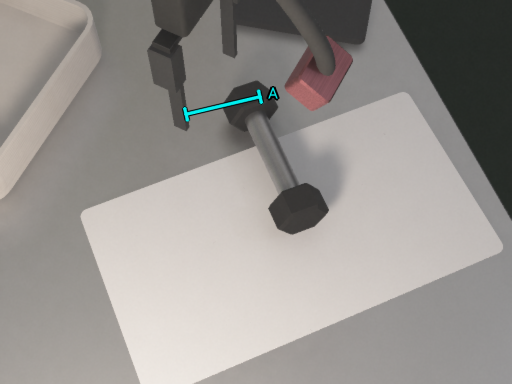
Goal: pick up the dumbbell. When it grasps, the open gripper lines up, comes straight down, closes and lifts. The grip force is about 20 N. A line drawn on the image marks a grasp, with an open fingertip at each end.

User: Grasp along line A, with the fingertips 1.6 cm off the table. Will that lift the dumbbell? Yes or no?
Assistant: No
